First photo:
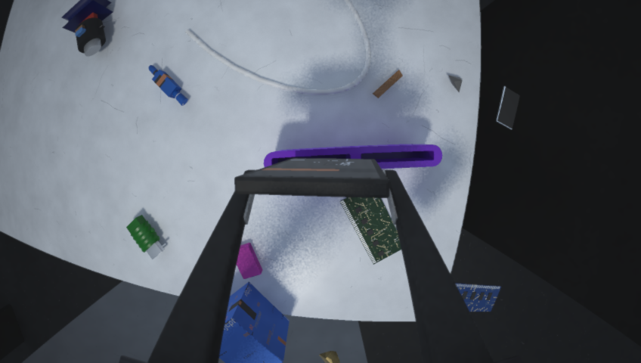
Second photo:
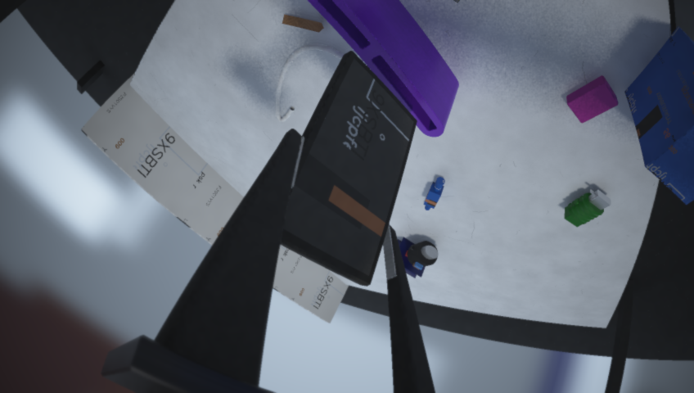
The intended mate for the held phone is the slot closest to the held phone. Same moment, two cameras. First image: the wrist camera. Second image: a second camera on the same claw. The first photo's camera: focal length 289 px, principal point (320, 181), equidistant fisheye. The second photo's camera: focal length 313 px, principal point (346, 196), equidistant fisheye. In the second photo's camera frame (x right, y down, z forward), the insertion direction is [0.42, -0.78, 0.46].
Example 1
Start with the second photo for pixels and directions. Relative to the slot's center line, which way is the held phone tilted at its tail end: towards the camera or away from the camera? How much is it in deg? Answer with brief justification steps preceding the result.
Leading end at (383, 88)
50 mm back along its center line: (359, 154)
If it were straight, that would be at (348, 145)
The difference has a component of 3.5 px away from the camera
At about 1.13 px/mm, that's 3.5 / 1.13 = 3.1 mm
Its tail end leans asin(3.1 / 50) = 4° that way, so its leading end points towards the camera
Final answer: Away, 4°

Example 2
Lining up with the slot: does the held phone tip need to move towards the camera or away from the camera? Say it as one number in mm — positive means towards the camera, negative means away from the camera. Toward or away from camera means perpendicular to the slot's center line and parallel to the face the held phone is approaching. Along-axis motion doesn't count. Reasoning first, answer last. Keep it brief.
Leading end at (383, 88), slot at (406, 95)
Gap along the axis ≈ 15.4 mm
Pushed straight in, it lands at (392, 74)
Its miss has a component of 11.2 px towards the camera
Scale that way ≈ 1.16 px/mm
Offset = 11.2 / 1.16 = 9.7 mm
Final answer: -9.7

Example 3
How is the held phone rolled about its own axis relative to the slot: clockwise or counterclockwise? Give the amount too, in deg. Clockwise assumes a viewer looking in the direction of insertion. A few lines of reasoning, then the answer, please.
Across its leading end, its midline runs from (349, 52) to (412, 120)
Matched to the slot, that would run from (347, 53) to (414, 119)
So it's rolled about 3° clockwise
Final answer: Clockwise, 3°

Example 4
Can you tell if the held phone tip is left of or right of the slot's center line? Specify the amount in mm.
Left, 14.3 mm

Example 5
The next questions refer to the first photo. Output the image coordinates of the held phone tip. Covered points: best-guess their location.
(333, 163)

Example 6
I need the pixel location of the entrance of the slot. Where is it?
(311, 160)

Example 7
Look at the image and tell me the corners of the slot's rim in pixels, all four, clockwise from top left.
(271, 158), (350, 153), (350, 163), (272, 168)

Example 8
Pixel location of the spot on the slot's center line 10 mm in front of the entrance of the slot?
(310, 161)

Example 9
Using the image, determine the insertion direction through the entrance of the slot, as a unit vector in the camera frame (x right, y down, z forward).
[-0.01, -0.13, 0.99]

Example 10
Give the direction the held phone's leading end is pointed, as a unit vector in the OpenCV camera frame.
[0.13, -0.15, 0.98]

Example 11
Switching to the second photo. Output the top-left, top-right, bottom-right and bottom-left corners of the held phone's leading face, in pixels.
(346, 54), (352, 50), (415, 119), (409, 120)

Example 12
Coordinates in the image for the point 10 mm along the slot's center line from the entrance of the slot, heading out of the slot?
(401, 104)

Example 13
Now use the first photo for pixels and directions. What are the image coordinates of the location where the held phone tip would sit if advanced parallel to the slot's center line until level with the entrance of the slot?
(332, 161)
